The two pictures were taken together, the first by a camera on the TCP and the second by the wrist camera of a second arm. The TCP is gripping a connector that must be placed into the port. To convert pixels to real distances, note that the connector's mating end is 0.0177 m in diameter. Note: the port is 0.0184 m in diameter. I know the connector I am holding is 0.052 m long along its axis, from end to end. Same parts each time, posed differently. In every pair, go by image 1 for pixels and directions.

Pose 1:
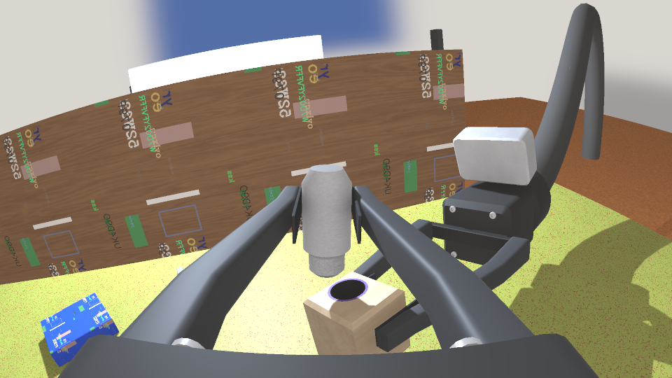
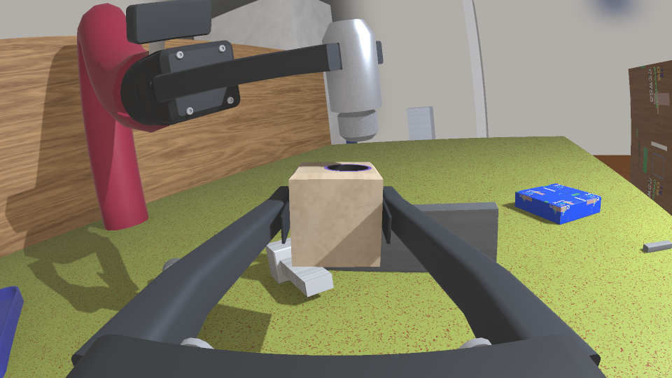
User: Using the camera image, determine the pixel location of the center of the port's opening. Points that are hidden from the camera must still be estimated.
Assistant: [347, 289]
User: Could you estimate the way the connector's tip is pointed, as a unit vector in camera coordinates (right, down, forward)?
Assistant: [-0.01, 0.96, 0.27]

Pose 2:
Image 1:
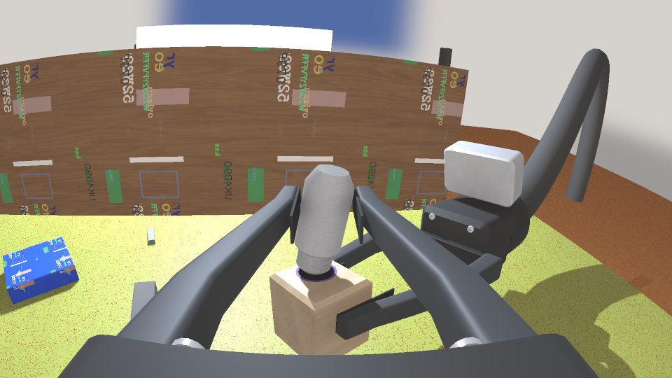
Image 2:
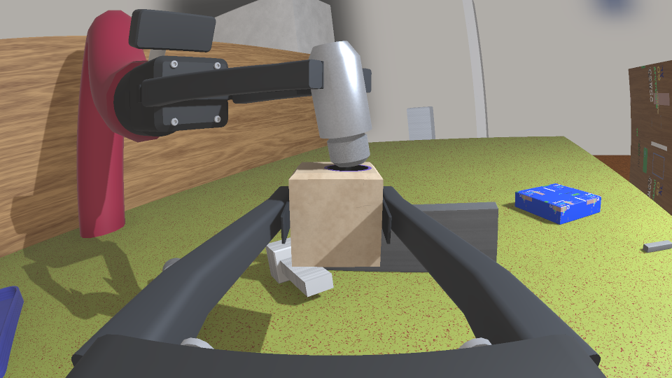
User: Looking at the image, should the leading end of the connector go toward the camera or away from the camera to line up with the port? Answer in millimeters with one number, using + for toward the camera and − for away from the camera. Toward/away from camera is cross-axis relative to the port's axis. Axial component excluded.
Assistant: +0.5
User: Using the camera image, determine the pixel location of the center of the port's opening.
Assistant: [316, 271]
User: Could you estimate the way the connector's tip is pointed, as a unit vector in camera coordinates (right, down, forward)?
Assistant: [-0.20, 0.92, 0.34]

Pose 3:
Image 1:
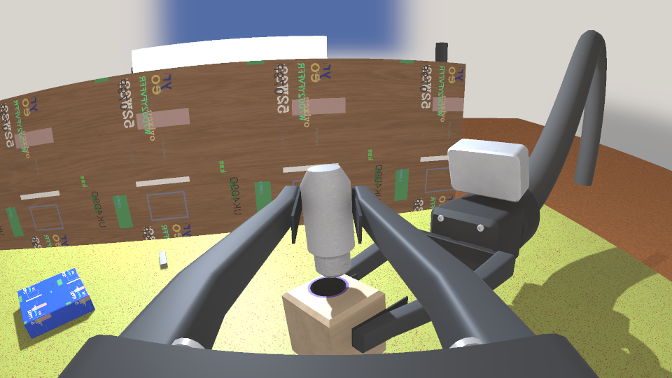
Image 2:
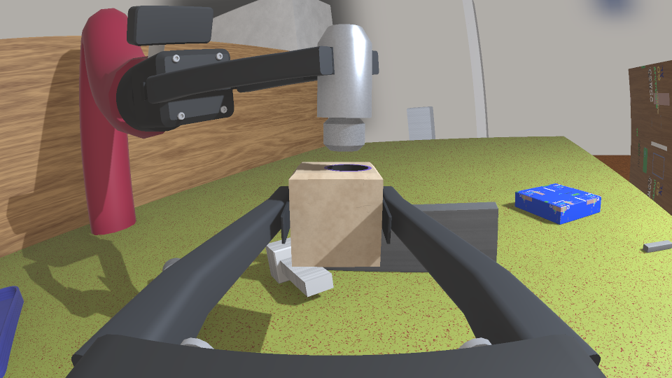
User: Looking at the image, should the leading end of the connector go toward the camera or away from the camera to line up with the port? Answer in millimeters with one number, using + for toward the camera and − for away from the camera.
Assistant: +0.5
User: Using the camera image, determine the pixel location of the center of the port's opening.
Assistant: [328, 286]
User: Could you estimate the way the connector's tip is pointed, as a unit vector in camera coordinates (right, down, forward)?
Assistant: [0.08, 0.96, 0.27]
